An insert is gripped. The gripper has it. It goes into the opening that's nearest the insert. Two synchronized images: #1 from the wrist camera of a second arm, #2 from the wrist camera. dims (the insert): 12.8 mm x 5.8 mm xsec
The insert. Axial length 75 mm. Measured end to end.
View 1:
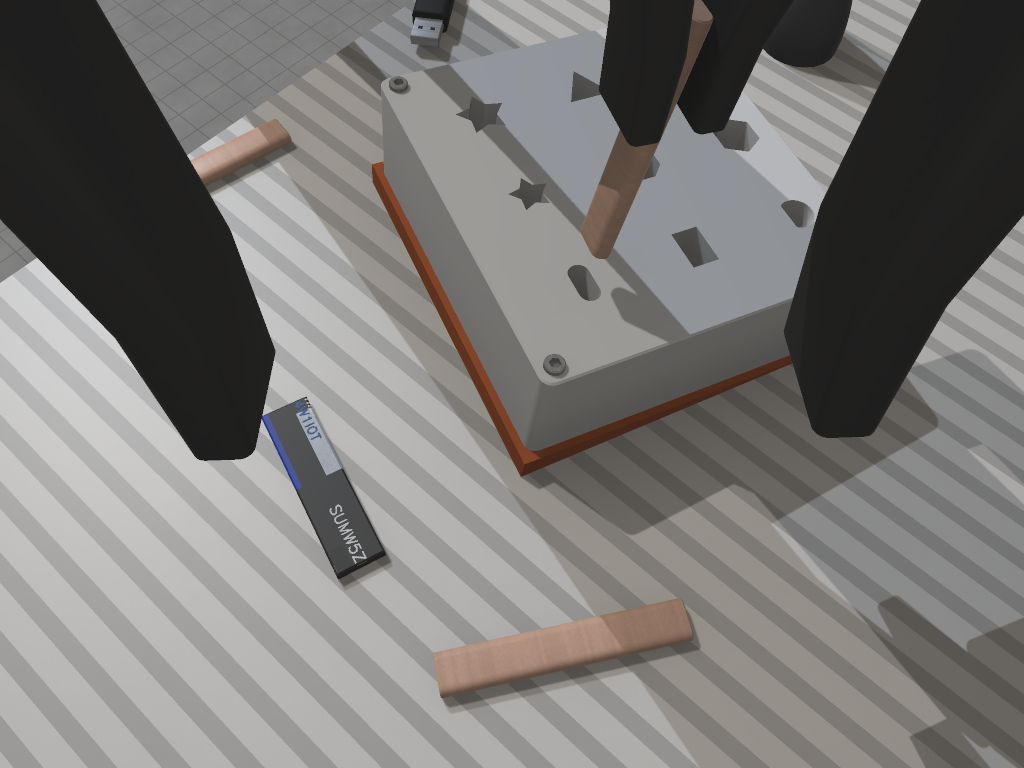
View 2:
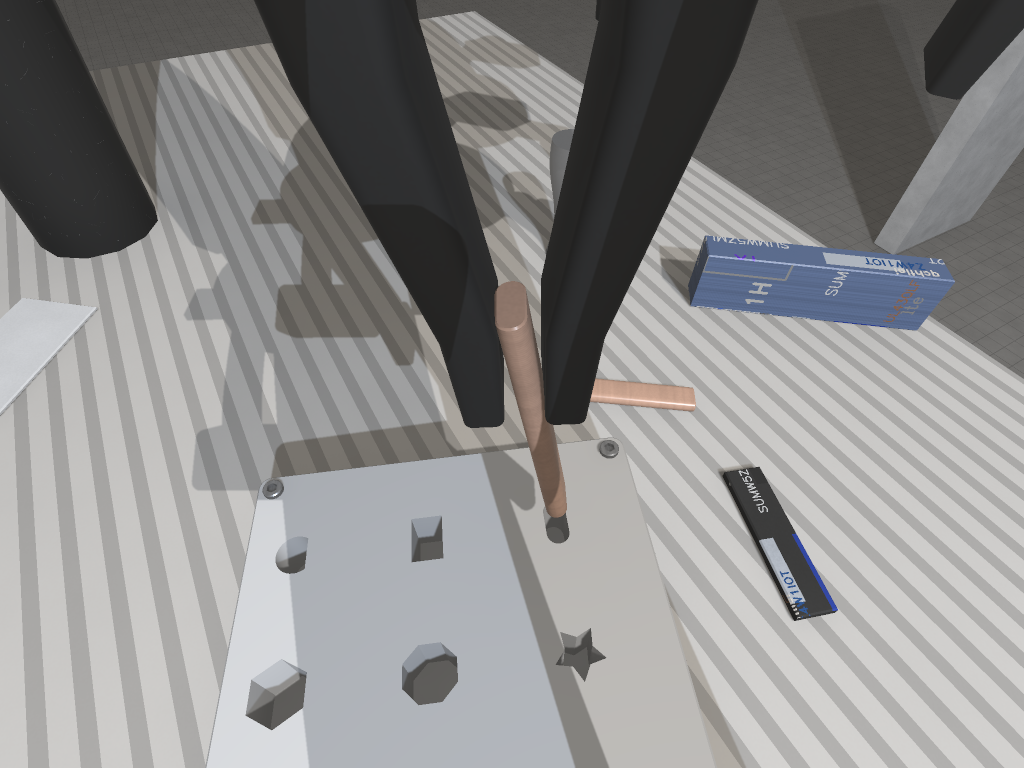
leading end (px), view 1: (594, 243)
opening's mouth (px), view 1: (584, 282)
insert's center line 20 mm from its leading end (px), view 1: (616, 191)
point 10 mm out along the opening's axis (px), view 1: (590, 261)
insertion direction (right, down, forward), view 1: [-0.10, 0.51, 0.86]
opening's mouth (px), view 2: (556, 522)
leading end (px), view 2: (555, 496)
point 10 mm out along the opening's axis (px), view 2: (556, 506)
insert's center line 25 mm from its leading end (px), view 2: (544, 450)
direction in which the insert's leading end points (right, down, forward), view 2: [0.17, 0.61, 0.77]
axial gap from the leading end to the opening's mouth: 17.2 mm
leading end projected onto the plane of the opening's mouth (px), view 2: (554, 524)
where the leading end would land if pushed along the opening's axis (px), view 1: (584, 280)
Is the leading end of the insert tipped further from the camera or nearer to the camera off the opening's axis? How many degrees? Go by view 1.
5.4° nearer
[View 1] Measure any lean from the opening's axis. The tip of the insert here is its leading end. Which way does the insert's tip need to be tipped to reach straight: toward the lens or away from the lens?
Away from the lens, by 5.4°.
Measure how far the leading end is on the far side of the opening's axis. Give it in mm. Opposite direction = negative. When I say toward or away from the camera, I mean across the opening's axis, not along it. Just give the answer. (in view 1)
1.0
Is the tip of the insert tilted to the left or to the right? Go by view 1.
The tip is tilted to the left.
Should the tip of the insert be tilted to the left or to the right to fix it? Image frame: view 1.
The tip should be tilted to the right.
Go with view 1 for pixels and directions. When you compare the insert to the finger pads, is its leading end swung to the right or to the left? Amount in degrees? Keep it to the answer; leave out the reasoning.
7.4° left
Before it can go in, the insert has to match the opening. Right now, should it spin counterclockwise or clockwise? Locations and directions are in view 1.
counterclockwise
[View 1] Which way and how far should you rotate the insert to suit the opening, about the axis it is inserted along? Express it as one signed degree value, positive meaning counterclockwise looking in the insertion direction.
+5.7°
